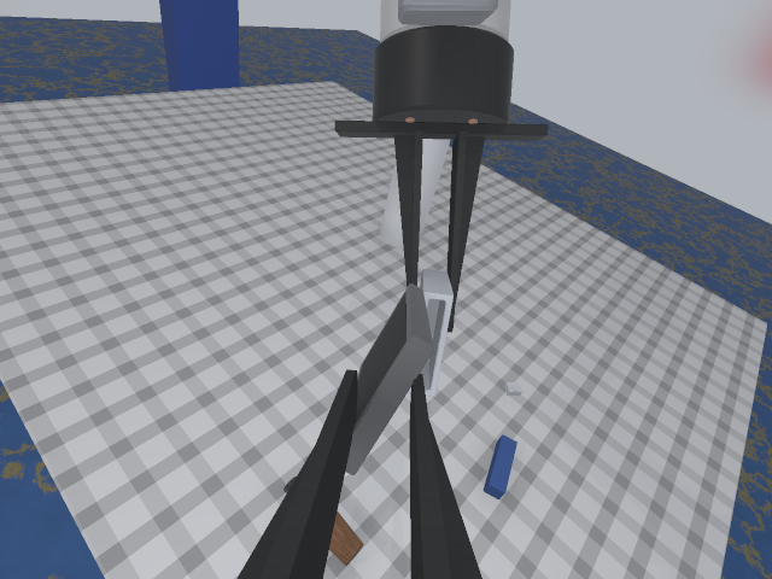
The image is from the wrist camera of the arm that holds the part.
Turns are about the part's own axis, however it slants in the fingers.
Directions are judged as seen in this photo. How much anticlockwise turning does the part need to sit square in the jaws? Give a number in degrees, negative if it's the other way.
27

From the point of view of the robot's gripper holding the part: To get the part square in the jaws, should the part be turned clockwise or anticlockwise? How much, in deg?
27° anticlockwise
